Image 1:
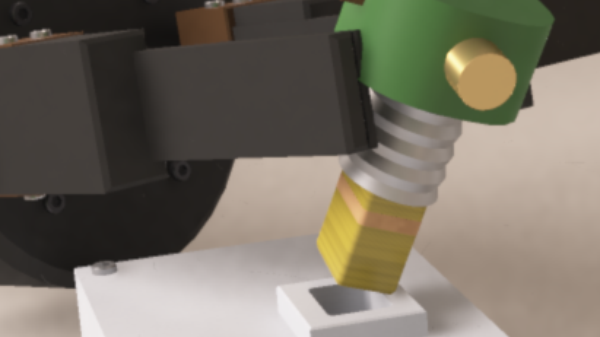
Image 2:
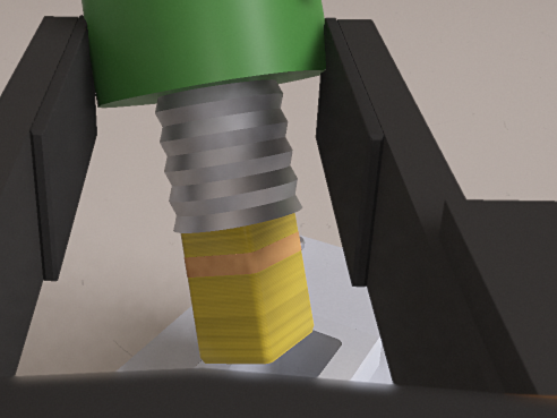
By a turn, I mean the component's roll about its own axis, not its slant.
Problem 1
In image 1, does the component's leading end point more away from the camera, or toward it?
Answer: Away
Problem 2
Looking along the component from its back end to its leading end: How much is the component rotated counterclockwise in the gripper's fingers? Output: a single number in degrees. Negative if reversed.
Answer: -29.9
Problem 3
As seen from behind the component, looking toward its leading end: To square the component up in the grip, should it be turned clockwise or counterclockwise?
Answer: Counterclockwise
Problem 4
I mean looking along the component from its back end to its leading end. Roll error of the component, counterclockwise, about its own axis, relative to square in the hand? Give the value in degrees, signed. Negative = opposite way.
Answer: -29.9
